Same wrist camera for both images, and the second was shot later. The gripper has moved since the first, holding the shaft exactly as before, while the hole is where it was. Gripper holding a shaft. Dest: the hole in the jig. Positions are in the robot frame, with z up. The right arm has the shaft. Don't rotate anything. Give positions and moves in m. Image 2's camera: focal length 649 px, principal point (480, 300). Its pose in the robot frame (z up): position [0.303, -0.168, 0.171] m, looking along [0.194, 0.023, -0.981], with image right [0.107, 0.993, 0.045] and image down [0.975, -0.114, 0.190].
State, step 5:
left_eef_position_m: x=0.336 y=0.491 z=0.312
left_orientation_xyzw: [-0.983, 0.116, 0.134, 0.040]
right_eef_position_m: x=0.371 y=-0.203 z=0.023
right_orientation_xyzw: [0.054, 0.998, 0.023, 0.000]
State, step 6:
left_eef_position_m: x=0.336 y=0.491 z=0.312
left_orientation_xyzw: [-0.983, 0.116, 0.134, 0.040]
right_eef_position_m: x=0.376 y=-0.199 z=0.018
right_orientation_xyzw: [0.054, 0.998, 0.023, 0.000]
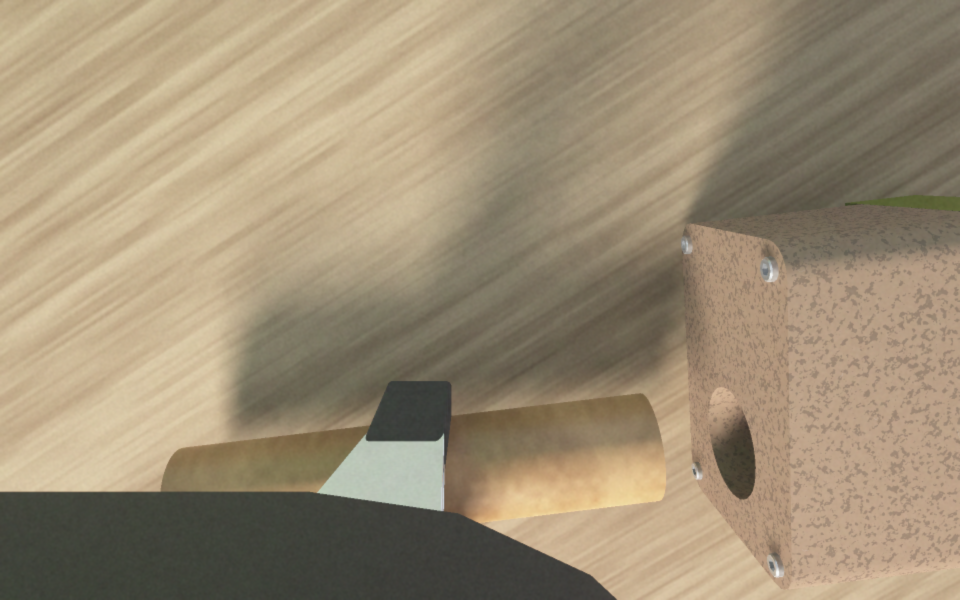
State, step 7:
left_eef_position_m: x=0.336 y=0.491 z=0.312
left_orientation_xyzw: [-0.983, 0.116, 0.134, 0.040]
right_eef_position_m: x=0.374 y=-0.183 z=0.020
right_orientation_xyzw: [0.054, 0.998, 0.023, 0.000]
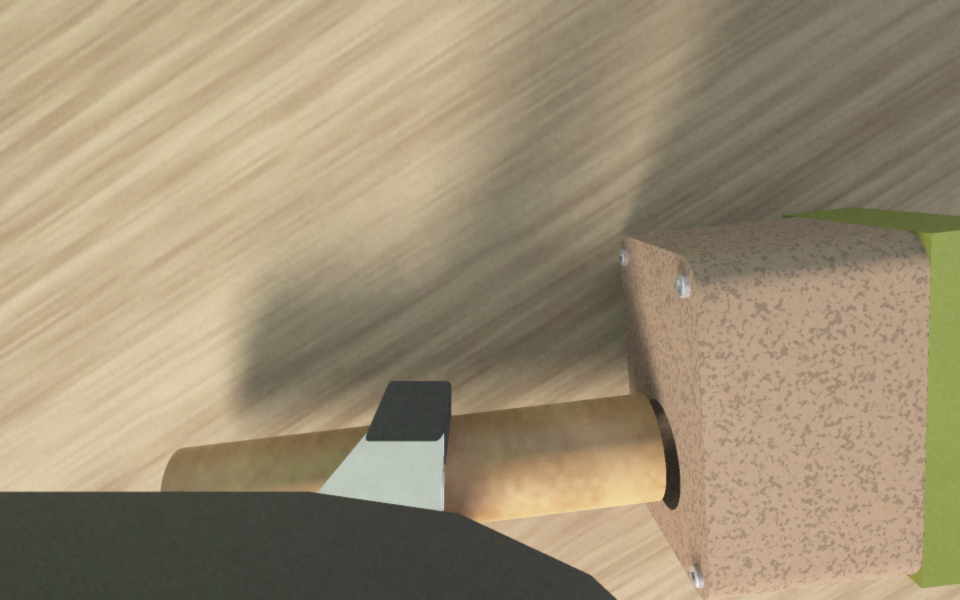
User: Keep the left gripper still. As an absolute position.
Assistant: x=0.336 y=0.491 z=0.312
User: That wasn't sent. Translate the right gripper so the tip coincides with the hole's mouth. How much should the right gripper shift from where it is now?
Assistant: x=0.000 y=0.002 z=0.004
